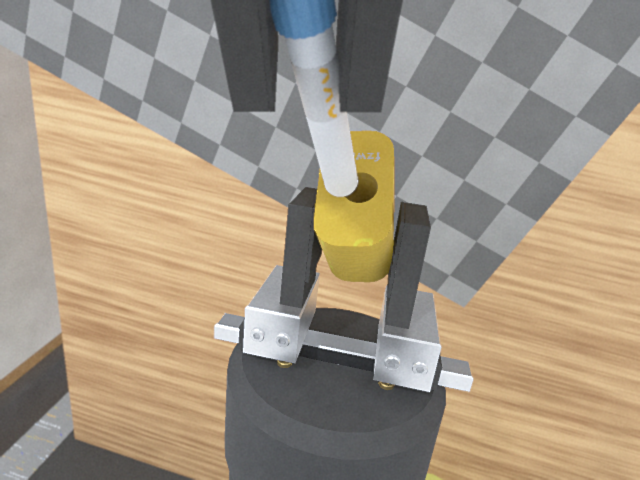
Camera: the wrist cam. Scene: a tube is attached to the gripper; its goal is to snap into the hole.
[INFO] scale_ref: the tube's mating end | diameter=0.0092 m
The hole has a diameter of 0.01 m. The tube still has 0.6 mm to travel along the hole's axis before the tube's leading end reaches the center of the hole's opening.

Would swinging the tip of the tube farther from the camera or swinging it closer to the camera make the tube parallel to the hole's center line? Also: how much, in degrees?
farther, 6°
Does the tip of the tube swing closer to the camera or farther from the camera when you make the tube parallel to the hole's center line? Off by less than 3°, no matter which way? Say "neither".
farther
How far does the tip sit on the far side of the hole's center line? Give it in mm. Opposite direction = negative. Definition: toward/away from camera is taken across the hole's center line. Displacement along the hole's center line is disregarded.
2
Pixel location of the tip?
[341, 184]
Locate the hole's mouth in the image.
[359, 187]
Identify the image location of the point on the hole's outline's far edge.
[357, 172]
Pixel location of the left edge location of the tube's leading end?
[327, 187]
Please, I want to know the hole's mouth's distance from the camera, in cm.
11.9 cm
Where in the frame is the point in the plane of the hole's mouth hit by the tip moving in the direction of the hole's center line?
[342, 185]
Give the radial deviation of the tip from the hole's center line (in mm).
5 mm
